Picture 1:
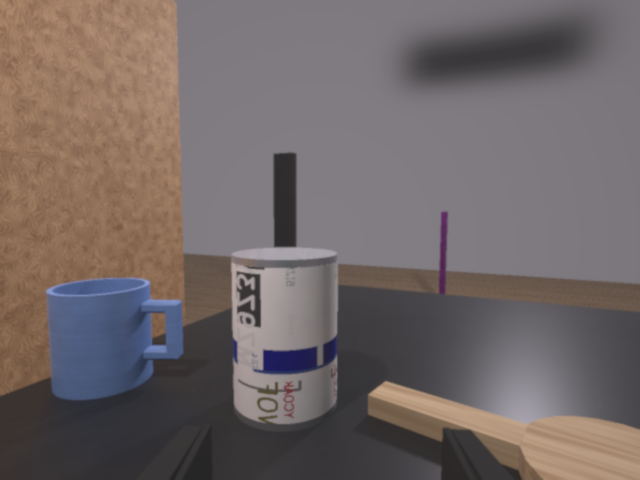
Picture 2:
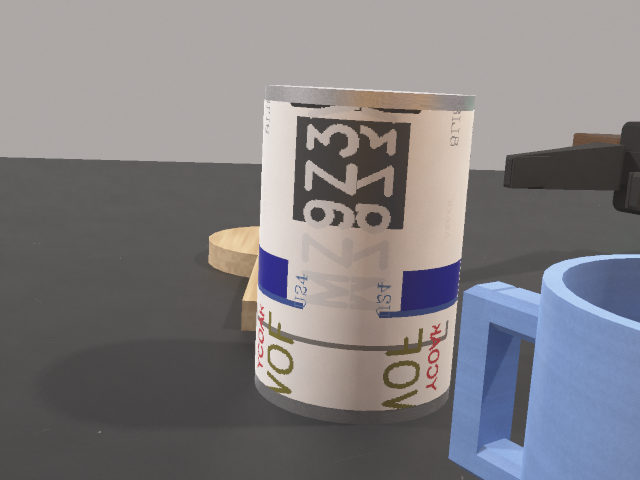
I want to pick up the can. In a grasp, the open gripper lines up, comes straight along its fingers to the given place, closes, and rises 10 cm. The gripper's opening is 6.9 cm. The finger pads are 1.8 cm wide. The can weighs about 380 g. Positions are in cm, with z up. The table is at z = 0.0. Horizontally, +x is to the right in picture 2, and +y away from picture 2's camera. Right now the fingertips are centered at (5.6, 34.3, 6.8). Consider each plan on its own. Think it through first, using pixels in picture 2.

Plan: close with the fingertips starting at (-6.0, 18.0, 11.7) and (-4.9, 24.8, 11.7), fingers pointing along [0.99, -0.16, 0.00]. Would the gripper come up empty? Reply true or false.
Open fingertips: (365, 65) and (384, 70)
Their height above the table: 11.7 cm
Way in: a finger hits the can at (303, 86).
Answer: true

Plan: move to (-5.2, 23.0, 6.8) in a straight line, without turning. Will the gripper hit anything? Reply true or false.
Path of the gripper's tip: (566, 181) to (373, 204)
Height above the table: 6.8 cm to 6.8 cm
After 14.3 cm, a finger hits the can at (460, 240).
Answer: true
